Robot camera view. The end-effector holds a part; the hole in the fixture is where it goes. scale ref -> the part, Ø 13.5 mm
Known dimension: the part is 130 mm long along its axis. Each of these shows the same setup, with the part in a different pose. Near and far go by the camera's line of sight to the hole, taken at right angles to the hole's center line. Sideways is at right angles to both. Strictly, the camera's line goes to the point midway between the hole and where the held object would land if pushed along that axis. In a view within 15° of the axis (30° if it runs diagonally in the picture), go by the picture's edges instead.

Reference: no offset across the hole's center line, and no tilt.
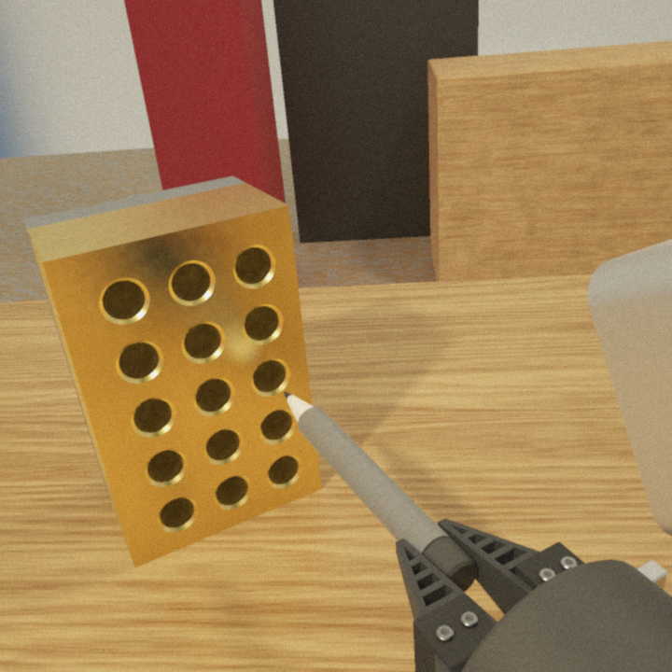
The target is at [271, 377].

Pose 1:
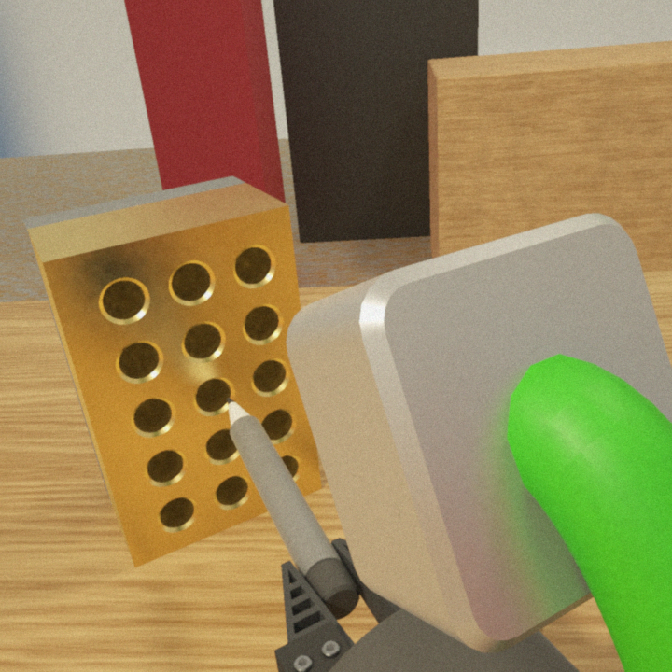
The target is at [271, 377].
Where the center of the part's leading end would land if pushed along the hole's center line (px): [225, 394]
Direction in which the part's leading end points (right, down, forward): [-0.39, -0.39, 0.83]
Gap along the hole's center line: 4.8 mm

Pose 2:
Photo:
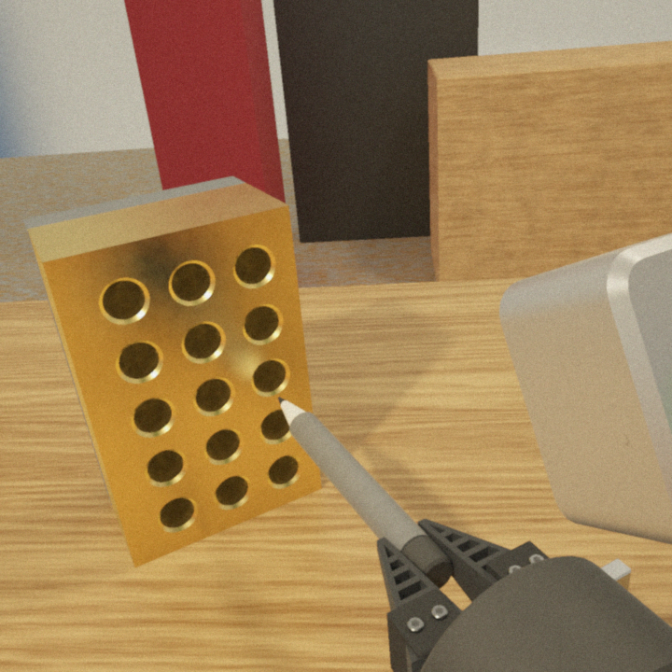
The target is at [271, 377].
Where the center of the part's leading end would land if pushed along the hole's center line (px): [274, 392]
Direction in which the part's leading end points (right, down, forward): [-0.46, -0.37, 0.81]
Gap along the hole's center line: 5.7 mm

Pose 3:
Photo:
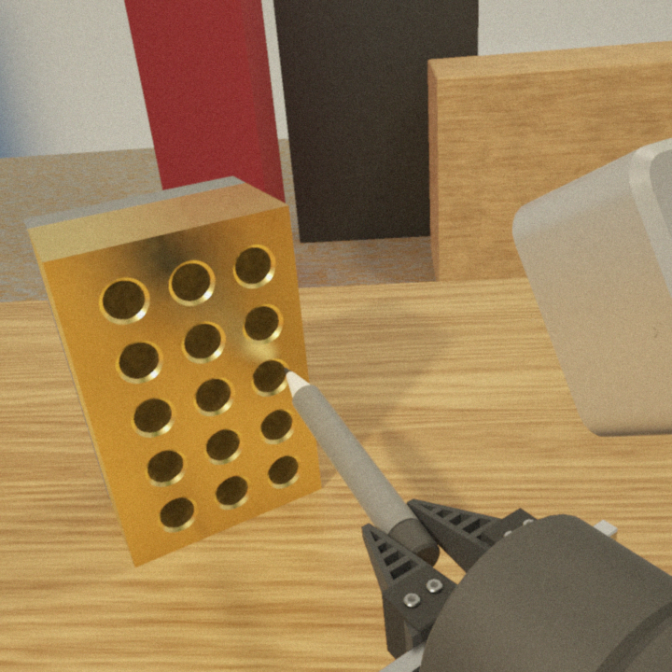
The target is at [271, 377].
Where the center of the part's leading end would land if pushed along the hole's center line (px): [283, 366]
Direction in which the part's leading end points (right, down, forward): [-0.40, -0.44, 0.80]
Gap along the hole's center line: 2.4 mm

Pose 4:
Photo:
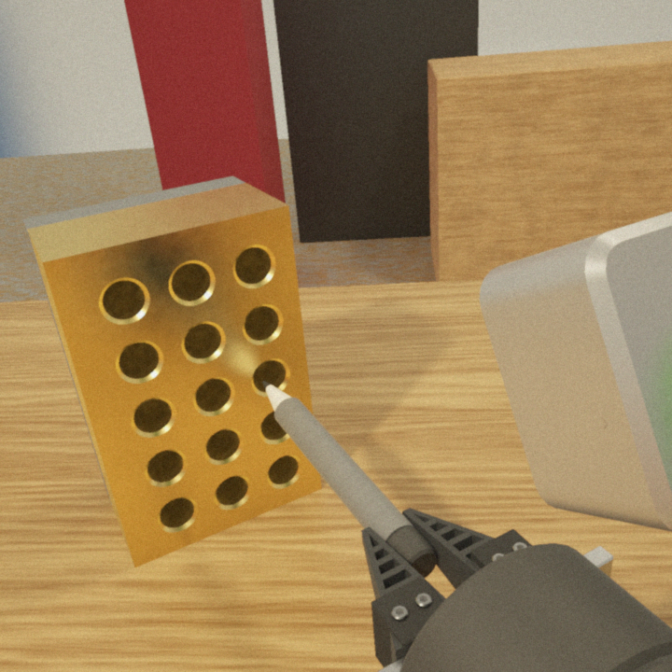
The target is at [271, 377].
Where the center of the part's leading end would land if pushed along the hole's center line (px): [262, 380]
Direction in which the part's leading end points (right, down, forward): [-0.48, -0.41, 0.78]
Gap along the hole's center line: 1.5 mm

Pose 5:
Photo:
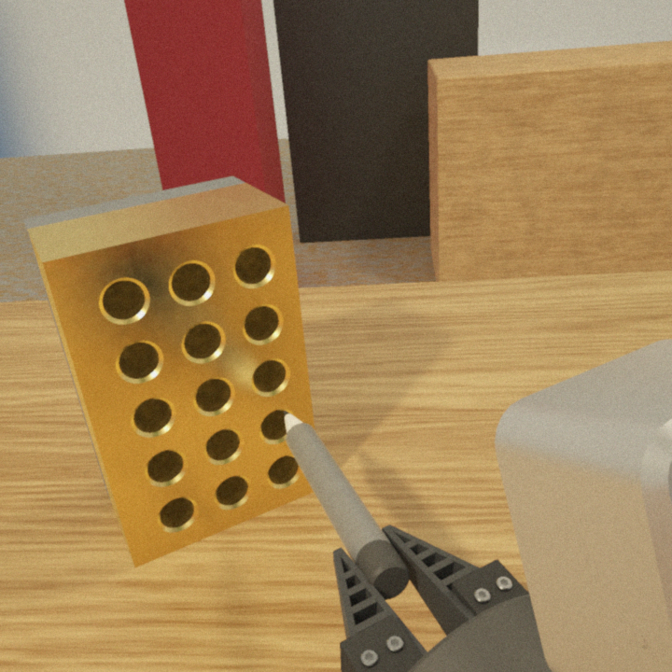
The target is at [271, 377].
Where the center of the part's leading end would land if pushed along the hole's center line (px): [277, 403]
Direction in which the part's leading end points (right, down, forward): [-0.32, -0.30, 0.90]
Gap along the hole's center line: 8.9 mm

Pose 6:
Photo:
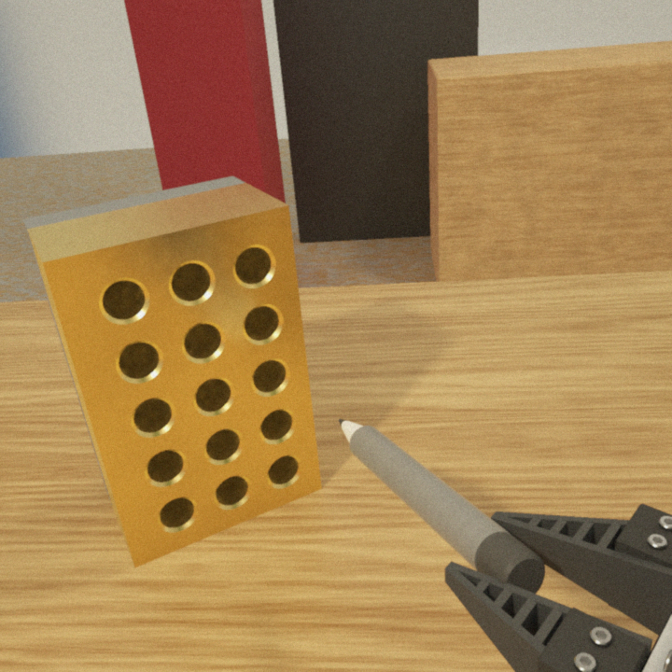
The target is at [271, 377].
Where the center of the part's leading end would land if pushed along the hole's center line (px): [292, 373]
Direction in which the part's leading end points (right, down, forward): [-0.36, -0.20, 0.91]
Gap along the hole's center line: 47.5 mm
